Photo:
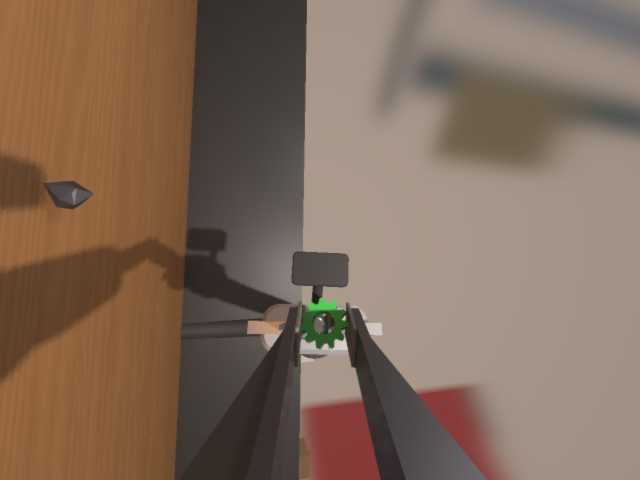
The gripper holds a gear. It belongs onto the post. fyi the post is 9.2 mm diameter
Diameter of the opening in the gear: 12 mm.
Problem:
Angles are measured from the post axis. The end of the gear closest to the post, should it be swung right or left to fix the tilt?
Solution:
It should be swung left.
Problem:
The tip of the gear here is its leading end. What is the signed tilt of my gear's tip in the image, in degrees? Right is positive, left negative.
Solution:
5.6°
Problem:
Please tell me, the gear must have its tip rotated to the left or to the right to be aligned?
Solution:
To the left.
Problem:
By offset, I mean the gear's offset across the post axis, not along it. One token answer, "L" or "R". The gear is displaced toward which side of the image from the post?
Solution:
R
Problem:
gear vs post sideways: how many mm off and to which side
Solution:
4.5 mm, right
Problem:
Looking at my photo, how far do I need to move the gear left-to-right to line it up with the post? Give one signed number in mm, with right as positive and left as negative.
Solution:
-4.5 mm
